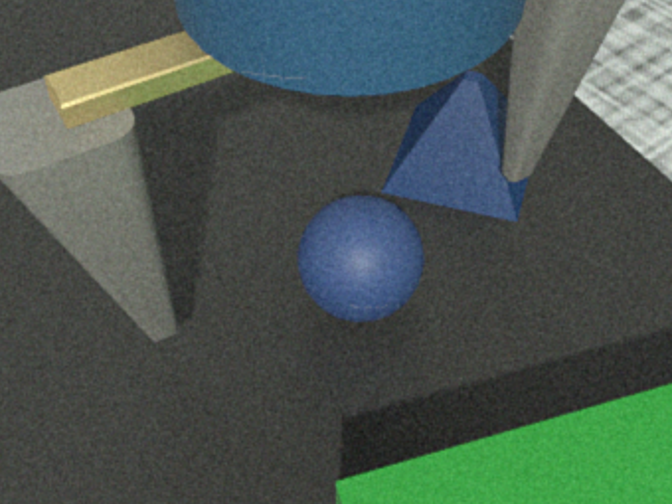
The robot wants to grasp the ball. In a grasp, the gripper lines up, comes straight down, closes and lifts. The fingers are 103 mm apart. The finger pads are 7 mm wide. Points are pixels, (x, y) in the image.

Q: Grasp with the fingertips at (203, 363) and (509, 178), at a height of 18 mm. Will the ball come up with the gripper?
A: Yes.
